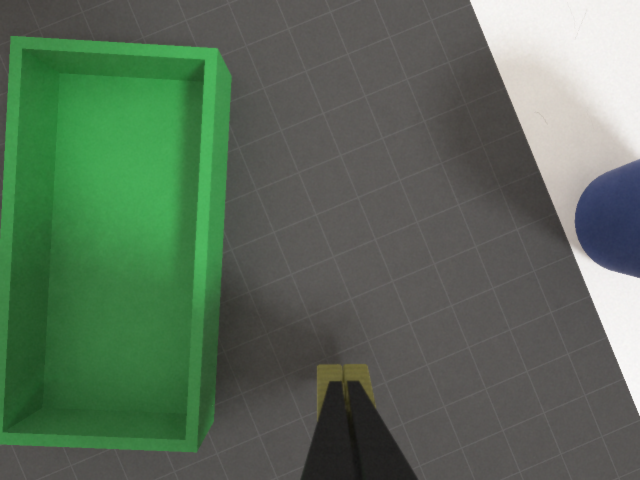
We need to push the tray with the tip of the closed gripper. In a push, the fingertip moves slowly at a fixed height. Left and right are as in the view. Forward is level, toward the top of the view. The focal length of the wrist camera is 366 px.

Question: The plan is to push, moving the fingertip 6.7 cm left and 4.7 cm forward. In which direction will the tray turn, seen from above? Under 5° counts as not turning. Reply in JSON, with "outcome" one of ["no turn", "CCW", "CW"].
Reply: {"outcome": "no turn"}
